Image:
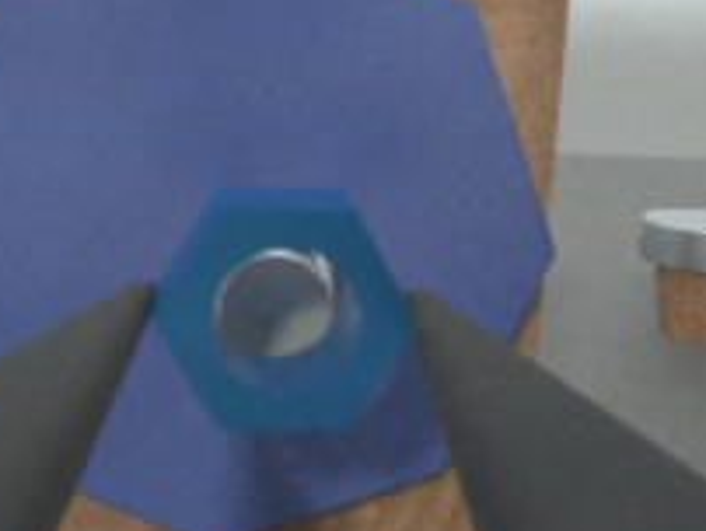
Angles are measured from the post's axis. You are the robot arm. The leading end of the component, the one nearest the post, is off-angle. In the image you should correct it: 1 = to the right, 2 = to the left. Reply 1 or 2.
1

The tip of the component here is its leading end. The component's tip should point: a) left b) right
b

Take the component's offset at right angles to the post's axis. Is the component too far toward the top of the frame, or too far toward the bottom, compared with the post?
Too far toward the top

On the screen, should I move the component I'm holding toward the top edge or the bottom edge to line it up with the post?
bottom
